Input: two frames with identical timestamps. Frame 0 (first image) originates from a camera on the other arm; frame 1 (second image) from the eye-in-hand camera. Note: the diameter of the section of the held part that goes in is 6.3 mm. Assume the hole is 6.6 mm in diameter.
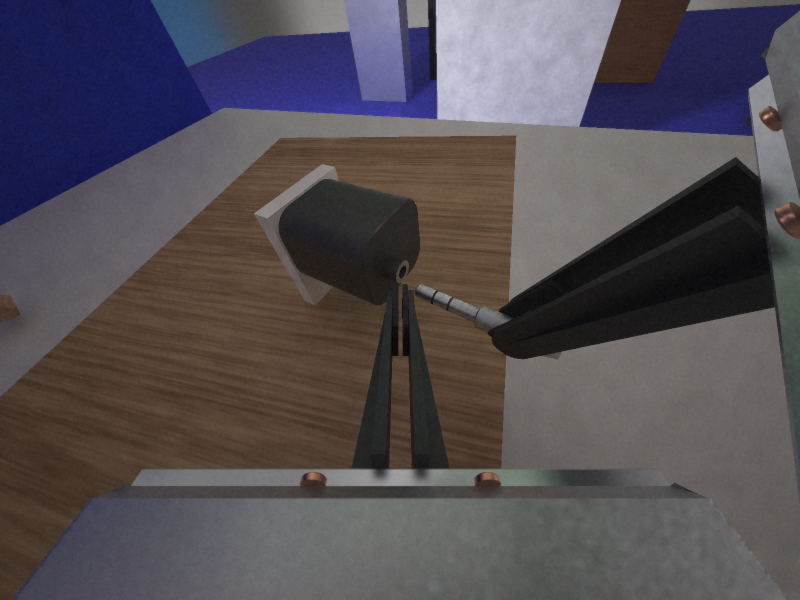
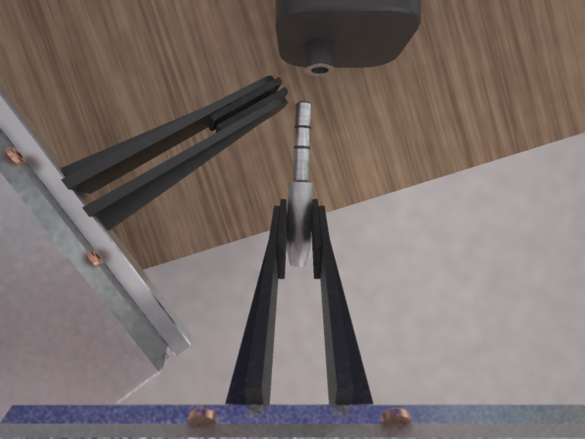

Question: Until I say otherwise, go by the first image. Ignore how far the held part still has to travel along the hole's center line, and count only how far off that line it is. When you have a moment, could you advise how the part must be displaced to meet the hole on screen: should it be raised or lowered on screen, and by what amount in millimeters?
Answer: Raised, 5.4 mm
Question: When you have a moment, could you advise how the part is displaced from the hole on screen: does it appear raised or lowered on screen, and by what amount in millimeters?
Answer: Lowered, 5.4 mm
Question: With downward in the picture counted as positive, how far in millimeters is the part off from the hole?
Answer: +5.4 mm
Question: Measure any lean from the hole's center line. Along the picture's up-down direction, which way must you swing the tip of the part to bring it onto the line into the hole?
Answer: Downward
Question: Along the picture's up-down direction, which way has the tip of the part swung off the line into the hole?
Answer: Upward
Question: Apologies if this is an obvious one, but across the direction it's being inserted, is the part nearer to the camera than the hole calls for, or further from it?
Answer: nearer
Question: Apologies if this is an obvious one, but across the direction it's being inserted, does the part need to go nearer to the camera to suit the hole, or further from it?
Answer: further
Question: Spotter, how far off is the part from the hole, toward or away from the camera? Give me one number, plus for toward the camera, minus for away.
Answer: +2.8 mm
